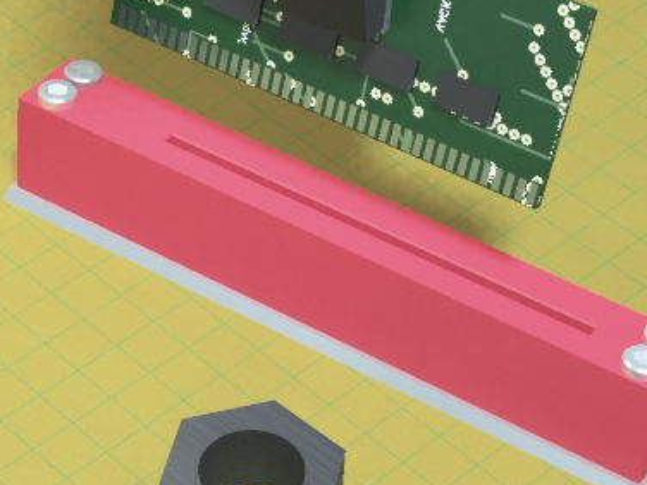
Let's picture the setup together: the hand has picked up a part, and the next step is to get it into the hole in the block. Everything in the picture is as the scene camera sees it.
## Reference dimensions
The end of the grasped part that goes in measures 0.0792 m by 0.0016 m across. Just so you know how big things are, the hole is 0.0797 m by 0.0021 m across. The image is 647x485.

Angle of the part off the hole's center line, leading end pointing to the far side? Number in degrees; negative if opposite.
-11

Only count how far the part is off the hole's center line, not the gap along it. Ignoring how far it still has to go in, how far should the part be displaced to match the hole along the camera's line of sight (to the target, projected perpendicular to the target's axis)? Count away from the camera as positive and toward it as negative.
-5.5 mm

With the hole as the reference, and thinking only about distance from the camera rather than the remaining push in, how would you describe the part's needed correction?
Closer to the camera

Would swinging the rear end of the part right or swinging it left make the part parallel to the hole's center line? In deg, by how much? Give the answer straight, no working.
5° left

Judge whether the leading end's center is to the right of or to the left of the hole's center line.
left

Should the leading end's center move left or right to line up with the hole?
right
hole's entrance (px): (372, 229)
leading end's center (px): (316, 112)
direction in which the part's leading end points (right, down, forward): [-0.17, 0.81, 0.56]
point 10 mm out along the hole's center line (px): (379, 179)
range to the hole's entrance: 38.7 cm
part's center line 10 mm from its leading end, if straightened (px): (323, 58)
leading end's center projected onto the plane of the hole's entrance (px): (306, 200)
